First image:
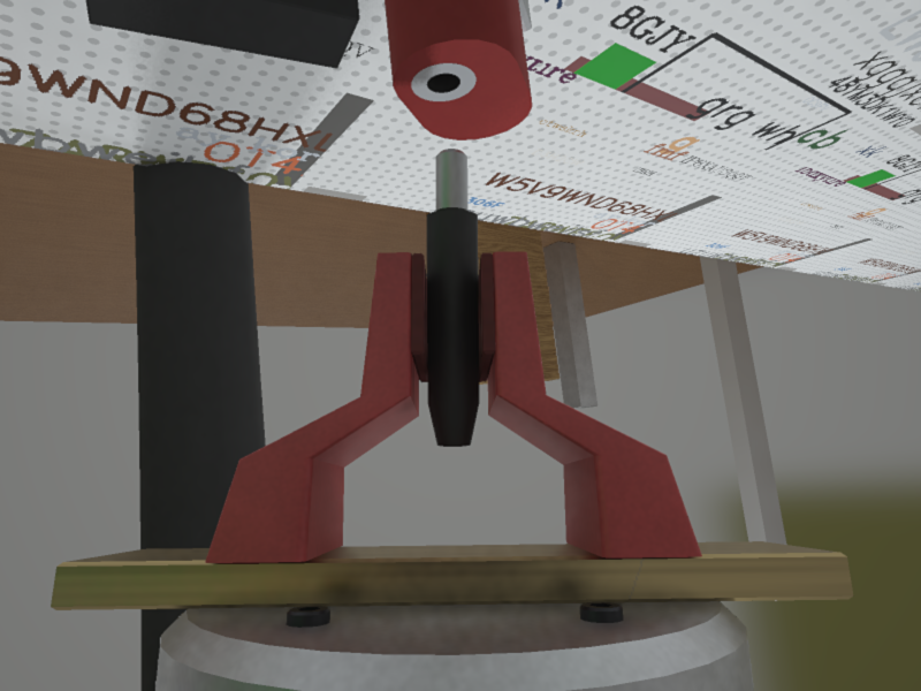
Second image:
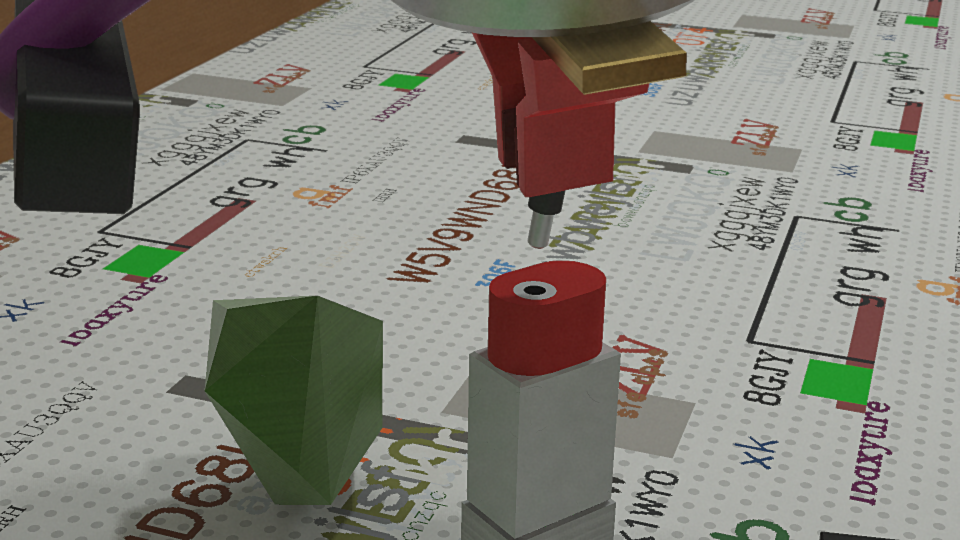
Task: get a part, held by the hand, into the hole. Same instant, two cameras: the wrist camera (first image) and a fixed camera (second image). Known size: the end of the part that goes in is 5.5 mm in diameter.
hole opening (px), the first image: [443, 83]
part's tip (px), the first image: [451, 152]
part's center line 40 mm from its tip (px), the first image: [453, 386]
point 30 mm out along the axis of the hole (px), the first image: [462, 248]
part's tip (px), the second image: [537, 245]
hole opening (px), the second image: [534, 290]
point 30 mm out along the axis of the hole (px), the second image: [538, 183]
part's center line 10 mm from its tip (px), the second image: [543, 210]
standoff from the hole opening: 12.9 mm
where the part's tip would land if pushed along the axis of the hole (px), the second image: [535, 290]
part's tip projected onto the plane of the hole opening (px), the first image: [443, 83]

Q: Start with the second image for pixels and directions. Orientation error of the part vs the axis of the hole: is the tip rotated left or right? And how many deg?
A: left, 8°

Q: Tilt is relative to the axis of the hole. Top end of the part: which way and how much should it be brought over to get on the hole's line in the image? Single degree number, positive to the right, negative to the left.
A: -8°

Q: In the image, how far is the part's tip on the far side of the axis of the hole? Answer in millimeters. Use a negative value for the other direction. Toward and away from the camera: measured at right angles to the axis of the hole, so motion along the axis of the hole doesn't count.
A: +0.1

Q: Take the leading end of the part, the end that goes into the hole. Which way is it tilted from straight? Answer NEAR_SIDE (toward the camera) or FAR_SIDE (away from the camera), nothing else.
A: FAR_SIDE

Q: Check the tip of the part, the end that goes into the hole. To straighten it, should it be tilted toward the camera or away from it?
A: Toward the camera
